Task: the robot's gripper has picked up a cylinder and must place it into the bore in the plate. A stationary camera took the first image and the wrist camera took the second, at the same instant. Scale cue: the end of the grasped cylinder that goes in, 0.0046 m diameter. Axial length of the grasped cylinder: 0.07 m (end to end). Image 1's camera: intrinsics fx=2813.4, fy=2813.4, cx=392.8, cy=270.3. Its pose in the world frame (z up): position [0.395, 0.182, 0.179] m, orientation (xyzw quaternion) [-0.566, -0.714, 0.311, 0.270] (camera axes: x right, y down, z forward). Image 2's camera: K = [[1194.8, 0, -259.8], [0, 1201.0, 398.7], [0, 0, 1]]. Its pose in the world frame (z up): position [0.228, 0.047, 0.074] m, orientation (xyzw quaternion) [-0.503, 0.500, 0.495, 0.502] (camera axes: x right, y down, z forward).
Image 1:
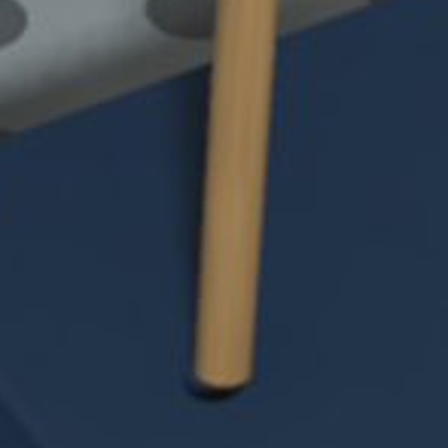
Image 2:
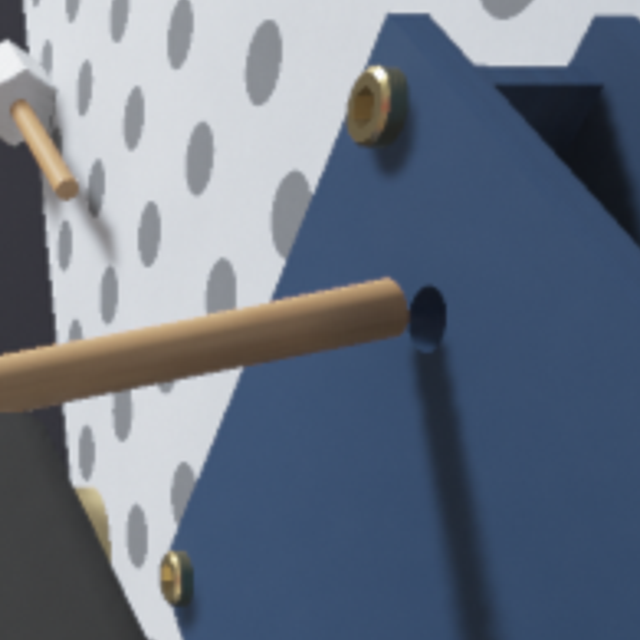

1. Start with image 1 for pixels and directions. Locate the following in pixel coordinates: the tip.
(222, 370)

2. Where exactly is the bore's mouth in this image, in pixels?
(213, 380)

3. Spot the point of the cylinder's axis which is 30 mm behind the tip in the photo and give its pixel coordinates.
(245, 34)

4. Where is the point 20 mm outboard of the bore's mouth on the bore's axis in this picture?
(211, 192)

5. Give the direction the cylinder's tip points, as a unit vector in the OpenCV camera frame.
[-0.09, 0.86, 0.50]

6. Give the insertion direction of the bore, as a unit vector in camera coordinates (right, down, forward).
[-0.03, 0.75, 0.66]

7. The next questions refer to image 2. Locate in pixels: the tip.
(391, 308)

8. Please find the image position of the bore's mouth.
(426, 318)

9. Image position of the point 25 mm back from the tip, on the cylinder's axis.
(74, 371)

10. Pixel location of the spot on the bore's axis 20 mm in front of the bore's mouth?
(166, 316)

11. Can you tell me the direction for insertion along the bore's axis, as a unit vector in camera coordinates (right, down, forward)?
[1.00, 0.01, 0.01]

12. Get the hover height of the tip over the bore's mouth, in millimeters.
2.2 mm

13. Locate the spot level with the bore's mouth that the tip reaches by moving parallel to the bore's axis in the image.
(419, 308)

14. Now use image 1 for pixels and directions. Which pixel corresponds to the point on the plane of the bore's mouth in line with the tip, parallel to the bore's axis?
(222, 390)

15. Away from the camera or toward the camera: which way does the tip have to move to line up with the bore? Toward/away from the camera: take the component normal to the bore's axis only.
away

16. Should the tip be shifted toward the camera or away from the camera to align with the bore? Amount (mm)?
away, 1.1 mm

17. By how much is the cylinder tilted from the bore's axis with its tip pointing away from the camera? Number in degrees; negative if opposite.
-11

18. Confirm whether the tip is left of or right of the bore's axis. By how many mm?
right, 0.8 mm

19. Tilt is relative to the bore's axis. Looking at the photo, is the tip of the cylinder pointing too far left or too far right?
It's pointing too far left.

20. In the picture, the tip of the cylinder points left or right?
left
